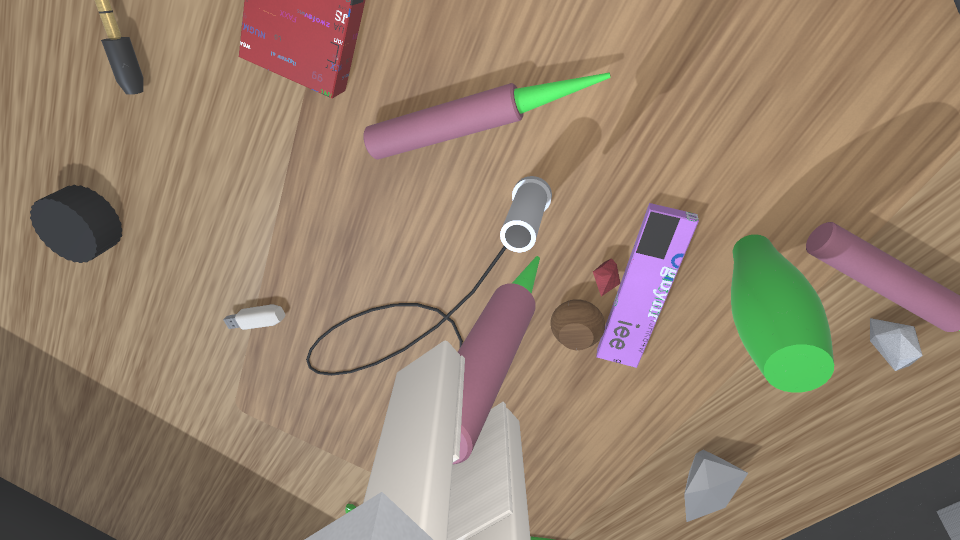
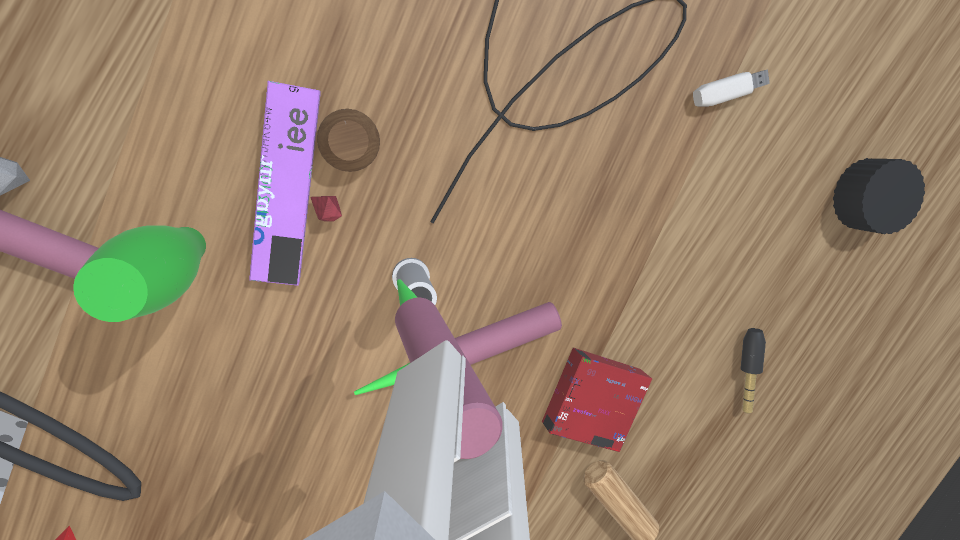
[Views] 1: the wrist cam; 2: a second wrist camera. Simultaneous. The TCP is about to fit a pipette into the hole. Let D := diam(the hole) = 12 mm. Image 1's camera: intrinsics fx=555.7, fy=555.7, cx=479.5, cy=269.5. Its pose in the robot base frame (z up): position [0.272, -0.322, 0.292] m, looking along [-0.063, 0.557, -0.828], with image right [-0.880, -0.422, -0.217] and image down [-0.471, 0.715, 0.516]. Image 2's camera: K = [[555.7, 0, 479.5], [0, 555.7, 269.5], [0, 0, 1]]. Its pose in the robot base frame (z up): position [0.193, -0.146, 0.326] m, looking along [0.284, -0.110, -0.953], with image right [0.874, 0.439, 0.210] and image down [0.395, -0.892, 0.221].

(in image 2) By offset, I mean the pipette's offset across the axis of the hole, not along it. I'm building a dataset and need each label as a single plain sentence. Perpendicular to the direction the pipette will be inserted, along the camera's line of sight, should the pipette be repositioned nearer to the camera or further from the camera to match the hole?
It should be repositioned further from the camera.

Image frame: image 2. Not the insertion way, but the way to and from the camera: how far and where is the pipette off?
11.7 mm too close to the camera

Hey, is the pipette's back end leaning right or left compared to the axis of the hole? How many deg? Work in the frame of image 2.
Right, 3°

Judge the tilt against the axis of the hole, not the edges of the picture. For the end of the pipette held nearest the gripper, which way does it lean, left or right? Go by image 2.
right

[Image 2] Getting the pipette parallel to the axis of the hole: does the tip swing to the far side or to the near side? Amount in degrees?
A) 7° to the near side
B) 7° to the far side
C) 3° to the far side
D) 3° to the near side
B

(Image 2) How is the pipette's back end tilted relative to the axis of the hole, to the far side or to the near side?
Far side

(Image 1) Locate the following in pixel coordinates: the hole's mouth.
(517, 236)

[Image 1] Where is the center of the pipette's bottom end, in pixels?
(537, 258)

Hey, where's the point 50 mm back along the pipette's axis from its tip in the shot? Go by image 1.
(509, 311)

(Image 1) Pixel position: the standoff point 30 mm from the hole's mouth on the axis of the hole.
(506, 270)

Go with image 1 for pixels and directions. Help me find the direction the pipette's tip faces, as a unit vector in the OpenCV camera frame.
[0.30, -0.42, 0.86]

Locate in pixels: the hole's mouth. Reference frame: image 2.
(419, 298)

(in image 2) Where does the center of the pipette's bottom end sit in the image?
(399, 281)

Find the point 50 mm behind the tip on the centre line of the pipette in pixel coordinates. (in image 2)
(420, 324)

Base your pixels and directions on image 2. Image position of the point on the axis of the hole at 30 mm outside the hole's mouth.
(427, 317)

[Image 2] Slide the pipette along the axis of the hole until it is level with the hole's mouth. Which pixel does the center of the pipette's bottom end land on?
(398, 280)

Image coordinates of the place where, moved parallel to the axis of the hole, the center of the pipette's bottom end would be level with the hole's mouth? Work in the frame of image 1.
(538, 256)

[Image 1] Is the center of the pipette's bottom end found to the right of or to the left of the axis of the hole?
Right
